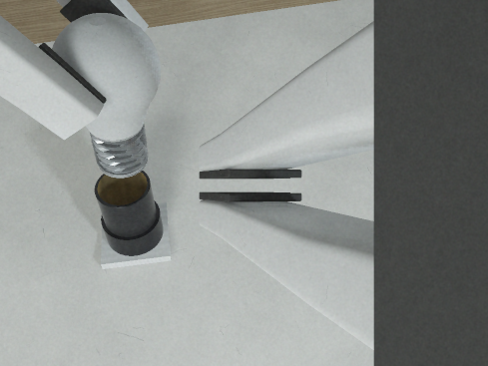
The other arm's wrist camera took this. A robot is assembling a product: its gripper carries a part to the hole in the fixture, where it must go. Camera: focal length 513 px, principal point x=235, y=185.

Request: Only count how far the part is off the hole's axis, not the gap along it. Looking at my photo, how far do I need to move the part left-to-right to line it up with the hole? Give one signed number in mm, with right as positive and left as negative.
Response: -3.7 mm
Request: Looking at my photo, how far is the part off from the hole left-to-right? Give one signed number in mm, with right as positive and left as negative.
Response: +3.7 mm
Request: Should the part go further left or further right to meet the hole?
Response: left
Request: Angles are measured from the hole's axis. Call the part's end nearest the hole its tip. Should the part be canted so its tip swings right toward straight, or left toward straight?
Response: Right
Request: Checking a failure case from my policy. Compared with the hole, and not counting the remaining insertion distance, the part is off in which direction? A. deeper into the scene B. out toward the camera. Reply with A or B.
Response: B
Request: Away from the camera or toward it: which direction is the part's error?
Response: Toward the camera.
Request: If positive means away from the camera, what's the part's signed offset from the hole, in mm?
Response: -2.8 mm
